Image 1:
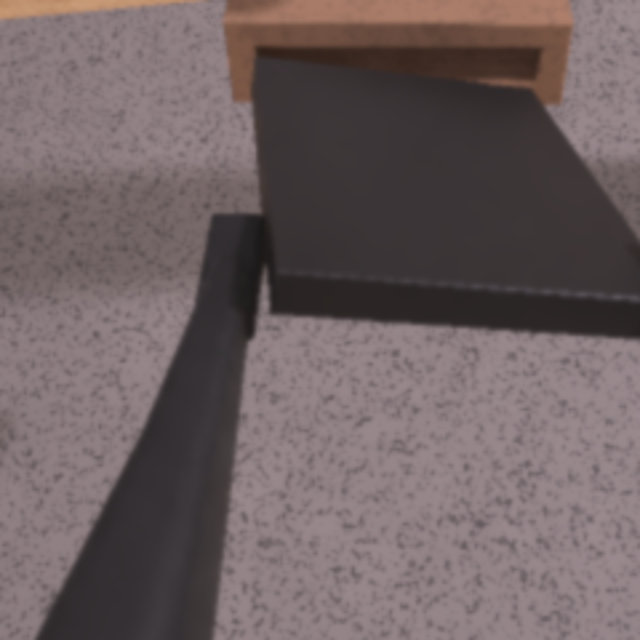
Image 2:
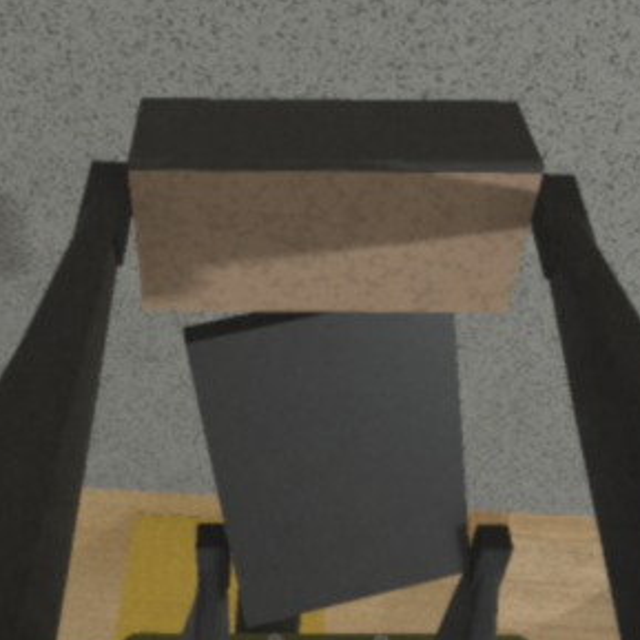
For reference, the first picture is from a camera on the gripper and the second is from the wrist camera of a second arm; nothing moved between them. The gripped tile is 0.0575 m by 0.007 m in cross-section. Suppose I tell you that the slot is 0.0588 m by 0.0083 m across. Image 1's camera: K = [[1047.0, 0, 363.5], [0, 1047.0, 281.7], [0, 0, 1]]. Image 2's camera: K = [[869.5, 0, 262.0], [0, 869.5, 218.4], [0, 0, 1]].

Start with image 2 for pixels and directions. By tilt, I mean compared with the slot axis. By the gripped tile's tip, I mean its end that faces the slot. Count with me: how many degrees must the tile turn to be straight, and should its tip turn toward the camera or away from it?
13.6 degrees, toward the camera.
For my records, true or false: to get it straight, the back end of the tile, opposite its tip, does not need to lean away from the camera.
False
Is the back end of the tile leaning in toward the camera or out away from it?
toward
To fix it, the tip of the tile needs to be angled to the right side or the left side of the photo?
It needs to be angled to the right side.
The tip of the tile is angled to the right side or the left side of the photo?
It is angled to the left side.
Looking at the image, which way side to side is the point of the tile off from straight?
Left
